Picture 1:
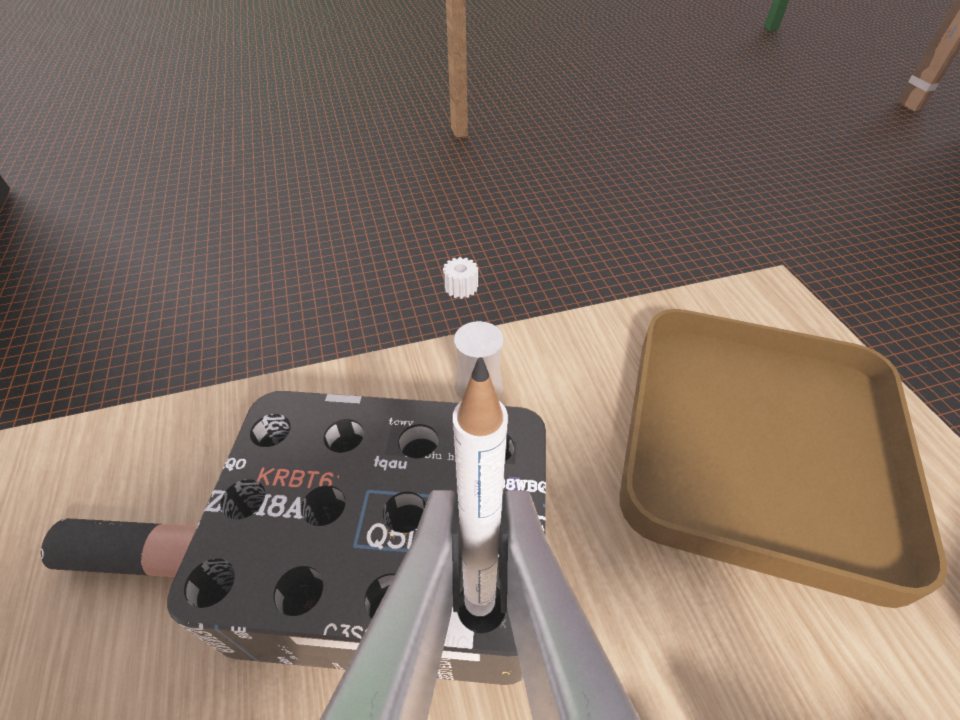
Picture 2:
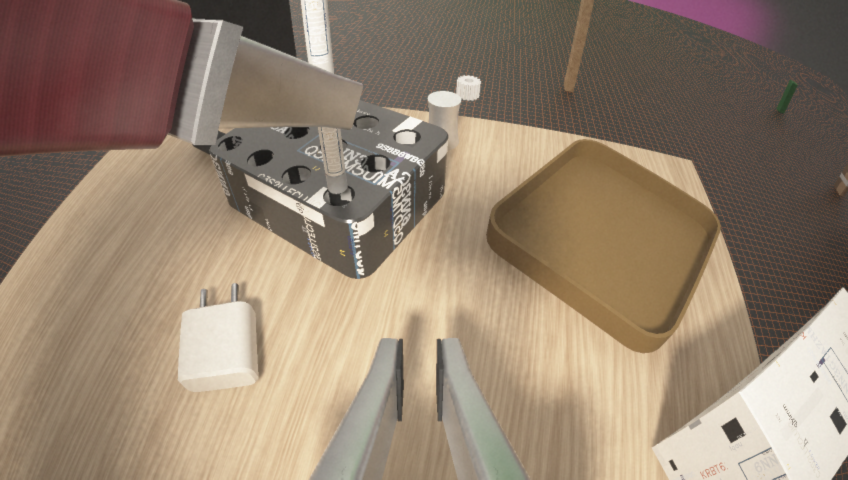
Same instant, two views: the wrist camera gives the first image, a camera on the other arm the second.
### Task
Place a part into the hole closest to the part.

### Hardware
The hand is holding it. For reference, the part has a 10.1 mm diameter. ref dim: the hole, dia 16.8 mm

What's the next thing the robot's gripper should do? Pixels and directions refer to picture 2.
It's lined up and straight, so push it straight in.
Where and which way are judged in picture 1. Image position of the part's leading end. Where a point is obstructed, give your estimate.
[479, 600]
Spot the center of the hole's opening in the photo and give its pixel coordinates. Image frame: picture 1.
[481, 606]
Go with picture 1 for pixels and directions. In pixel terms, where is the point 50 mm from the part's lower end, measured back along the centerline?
[479, 540]
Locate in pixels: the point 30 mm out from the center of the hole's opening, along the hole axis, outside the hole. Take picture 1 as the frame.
[481, 574]
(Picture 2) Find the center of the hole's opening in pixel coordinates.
[338, 194]
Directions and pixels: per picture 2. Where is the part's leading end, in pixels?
[338, 188]
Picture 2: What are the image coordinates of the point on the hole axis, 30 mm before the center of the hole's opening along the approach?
[331, 147]
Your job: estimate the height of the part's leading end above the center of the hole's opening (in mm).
3.6 mm
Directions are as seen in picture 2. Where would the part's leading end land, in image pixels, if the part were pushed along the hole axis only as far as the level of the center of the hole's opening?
[338, 193]
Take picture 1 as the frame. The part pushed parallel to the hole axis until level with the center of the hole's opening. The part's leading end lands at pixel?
[479, 604]
